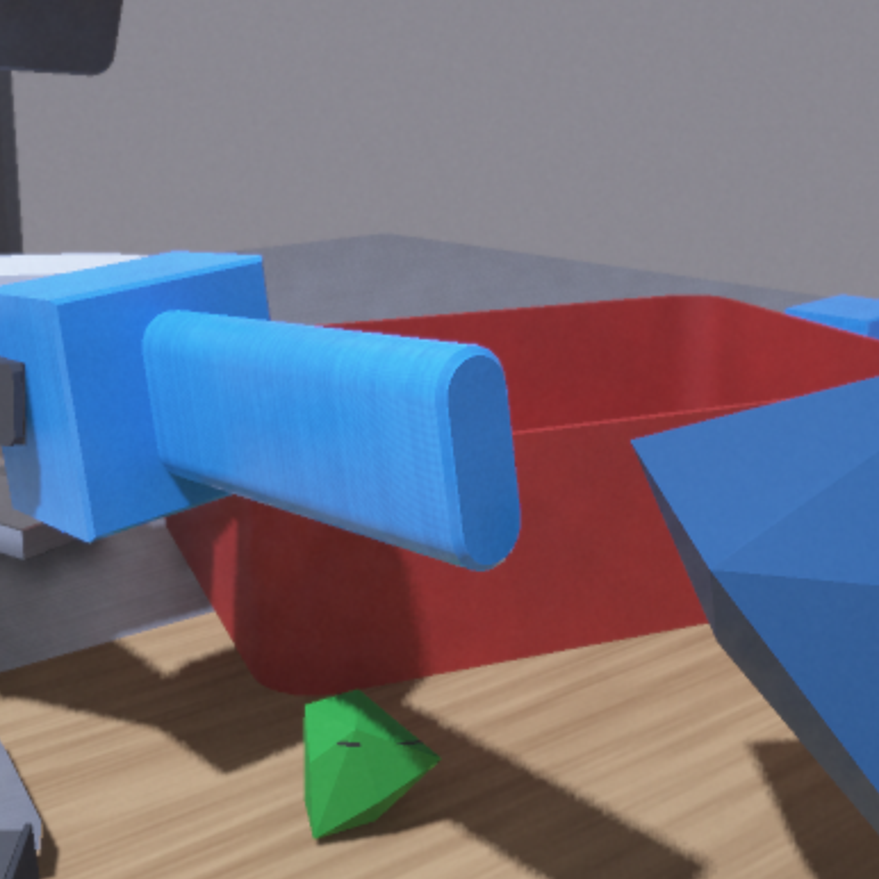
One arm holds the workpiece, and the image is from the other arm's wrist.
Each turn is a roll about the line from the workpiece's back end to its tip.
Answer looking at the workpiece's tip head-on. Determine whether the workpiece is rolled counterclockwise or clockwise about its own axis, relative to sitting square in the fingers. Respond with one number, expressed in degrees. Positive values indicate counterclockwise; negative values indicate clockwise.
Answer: +8.7

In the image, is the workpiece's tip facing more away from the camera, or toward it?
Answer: Toward

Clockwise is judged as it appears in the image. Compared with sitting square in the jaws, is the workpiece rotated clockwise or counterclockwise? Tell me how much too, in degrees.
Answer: 8.7° counterclockwise
